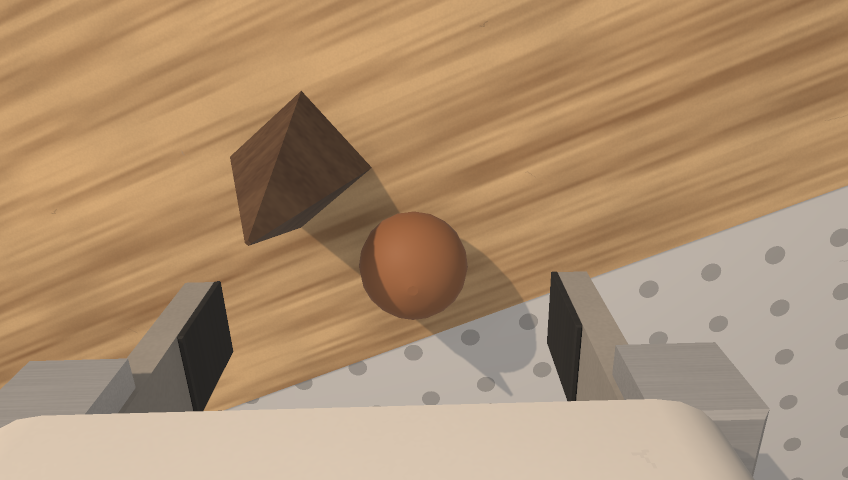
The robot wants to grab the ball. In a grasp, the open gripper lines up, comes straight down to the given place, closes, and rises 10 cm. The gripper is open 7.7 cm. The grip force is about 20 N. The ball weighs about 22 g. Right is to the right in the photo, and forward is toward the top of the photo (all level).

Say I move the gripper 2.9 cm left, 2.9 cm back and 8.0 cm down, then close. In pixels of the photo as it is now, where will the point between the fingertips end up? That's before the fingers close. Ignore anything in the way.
(324, 272)

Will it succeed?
No.
